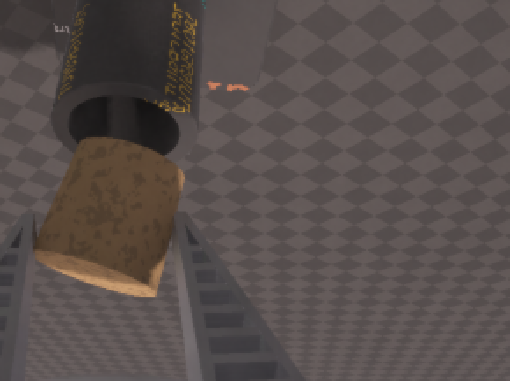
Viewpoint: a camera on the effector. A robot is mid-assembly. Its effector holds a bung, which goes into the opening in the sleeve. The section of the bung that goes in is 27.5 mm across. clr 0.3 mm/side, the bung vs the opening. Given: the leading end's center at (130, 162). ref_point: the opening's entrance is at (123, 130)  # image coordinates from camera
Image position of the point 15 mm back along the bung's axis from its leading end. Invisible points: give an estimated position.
(110, 223)

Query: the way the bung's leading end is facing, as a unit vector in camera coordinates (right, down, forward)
[0.32, -0.93, 0.19]

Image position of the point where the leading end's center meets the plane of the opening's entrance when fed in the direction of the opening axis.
(136, 118)

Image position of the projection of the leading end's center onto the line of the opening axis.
(117, 175)

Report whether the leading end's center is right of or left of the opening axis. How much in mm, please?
3 mm right

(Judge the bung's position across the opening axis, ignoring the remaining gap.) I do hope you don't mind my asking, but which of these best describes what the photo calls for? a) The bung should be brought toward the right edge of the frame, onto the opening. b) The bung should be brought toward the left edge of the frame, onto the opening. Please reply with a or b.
b

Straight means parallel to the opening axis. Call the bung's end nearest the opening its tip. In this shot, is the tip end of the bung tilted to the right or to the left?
It's tilted to the right.

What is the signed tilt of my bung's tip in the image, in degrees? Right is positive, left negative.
10°

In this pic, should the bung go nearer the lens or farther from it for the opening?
Farther

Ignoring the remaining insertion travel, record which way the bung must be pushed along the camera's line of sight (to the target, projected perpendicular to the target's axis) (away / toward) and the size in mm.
Away, 6 mm

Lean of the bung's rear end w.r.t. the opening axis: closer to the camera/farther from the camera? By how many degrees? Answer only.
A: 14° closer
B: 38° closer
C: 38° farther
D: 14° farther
D

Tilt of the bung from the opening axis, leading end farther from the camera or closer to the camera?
closer

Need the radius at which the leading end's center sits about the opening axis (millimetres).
7
